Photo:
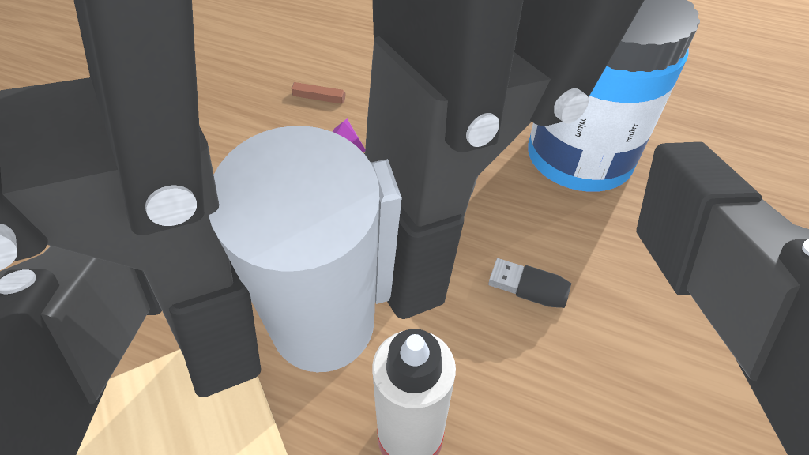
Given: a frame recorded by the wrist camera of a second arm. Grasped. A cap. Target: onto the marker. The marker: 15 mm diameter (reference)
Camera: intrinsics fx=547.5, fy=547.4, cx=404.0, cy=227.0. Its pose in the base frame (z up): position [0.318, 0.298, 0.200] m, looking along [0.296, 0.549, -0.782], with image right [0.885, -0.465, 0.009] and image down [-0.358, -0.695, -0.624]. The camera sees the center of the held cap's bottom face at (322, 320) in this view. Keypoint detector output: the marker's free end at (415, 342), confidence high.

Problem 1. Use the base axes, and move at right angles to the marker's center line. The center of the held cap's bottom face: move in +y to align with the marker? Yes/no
Yes
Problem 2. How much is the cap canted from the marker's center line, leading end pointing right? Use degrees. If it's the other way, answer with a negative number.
-2.1
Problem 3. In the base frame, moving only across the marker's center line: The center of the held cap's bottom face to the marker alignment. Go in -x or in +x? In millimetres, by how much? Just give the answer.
+x, 22 mm
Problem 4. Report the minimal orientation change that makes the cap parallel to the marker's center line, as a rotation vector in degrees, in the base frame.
[-11, 2, 0]
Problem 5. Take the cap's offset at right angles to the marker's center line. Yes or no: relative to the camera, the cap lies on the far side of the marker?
No
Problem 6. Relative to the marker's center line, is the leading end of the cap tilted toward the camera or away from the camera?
Away
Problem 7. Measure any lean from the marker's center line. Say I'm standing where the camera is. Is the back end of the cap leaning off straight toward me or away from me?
Toward
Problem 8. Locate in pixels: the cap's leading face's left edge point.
(270, 324)
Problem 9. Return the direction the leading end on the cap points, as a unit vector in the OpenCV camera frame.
[-0.06, 0.47, 0.88]
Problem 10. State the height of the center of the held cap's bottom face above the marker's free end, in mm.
35 mm
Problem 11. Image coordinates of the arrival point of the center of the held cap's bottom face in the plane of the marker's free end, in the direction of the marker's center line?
(338, 394)
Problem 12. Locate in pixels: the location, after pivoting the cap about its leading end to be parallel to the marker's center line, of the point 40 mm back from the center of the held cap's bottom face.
(288, 164)
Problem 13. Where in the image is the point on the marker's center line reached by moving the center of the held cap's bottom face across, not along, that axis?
(419, 260)
